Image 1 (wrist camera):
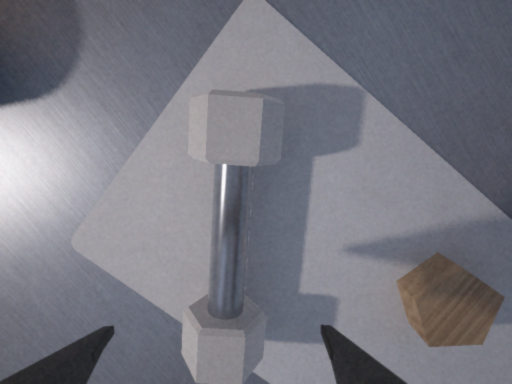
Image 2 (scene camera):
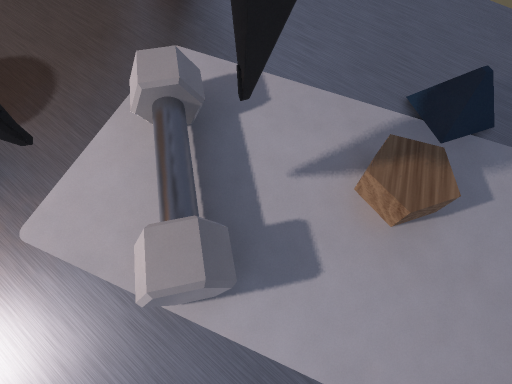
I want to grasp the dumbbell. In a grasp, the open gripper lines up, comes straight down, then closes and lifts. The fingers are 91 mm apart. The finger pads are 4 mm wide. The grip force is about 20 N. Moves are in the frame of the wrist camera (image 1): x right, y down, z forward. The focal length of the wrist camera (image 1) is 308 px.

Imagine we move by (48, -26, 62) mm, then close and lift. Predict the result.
A finger hits the dumbbell on the way in.

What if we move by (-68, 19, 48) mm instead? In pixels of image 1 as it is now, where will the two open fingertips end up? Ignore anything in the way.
(37, 324) and (191, 323)

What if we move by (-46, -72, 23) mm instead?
(45, 169) and (222, 169)

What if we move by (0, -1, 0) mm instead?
(114, 327) and (320, 326)

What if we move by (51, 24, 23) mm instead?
(234, 356) and (410, 355)

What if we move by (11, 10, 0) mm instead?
(138, 351) and (344, 349)

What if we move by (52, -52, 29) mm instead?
(235, 207) and (404, 207)

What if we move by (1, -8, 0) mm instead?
(117, 310) and (323, 309)
